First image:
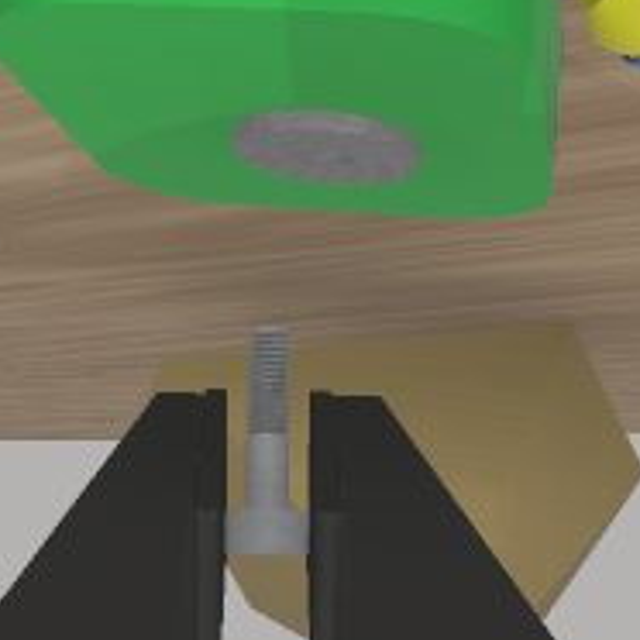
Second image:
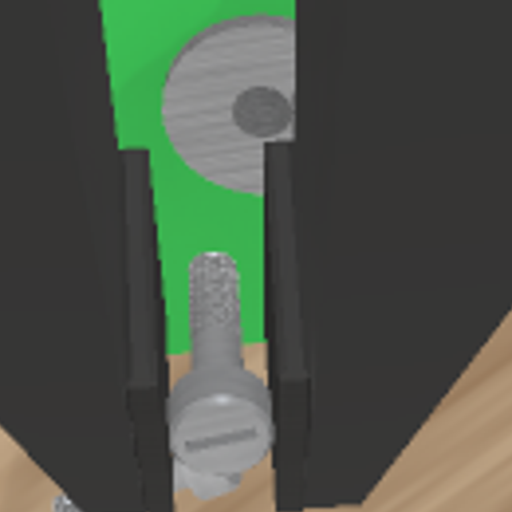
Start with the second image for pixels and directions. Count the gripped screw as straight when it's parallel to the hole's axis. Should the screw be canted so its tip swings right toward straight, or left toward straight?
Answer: Right
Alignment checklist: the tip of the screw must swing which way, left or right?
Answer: right
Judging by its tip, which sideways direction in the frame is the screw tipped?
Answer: Left
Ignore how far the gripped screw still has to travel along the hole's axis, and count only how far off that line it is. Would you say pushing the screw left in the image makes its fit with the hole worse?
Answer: Yes
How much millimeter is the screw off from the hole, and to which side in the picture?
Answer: 3 mm to the left
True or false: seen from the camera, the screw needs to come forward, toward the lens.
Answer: True
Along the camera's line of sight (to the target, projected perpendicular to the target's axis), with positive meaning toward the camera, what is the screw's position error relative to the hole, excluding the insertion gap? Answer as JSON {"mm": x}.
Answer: {"mm": -5}
